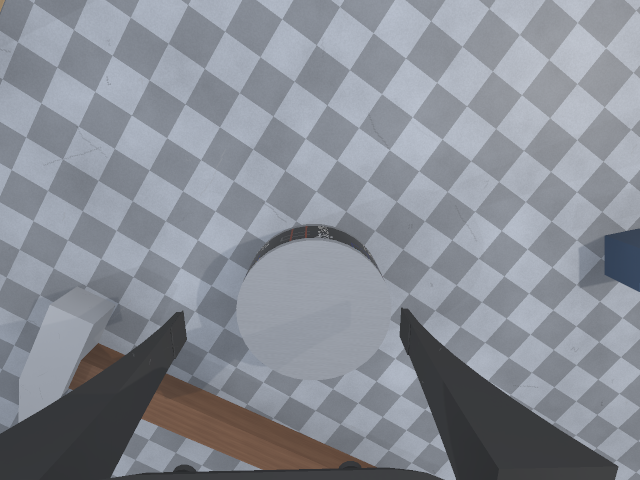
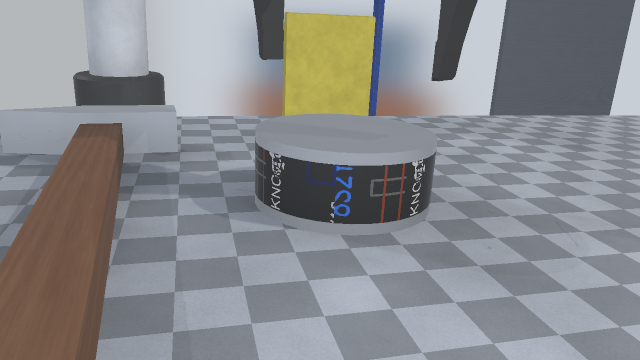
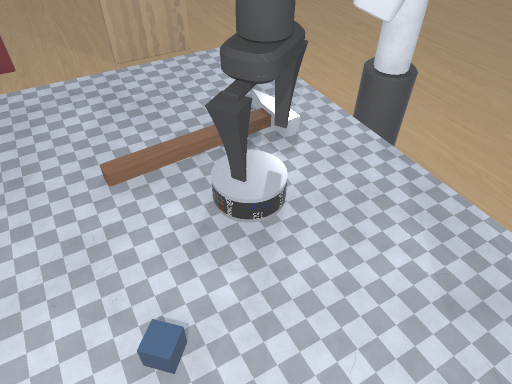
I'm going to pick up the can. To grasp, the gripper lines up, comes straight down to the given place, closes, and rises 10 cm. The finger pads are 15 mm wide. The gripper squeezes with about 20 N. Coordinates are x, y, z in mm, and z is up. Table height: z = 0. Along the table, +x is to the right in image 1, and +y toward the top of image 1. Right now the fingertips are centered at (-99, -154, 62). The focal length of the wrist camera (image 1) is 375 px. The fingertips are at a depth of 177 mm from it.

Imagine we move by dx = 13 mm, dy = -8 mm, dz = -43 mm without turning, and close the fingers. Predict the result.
It's held firmly, and lifts cleanly.

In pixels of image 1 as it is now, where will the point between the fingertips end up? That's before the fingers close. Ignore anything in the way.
(318, 299)

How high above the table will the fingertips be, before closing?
20 mm

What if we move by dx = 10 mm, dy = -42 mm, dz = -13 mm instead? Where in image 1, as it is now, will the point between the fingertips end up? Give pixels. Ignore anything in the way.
(315, 380)

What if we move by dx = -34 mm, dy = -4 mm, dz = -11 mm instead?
(225, 320)
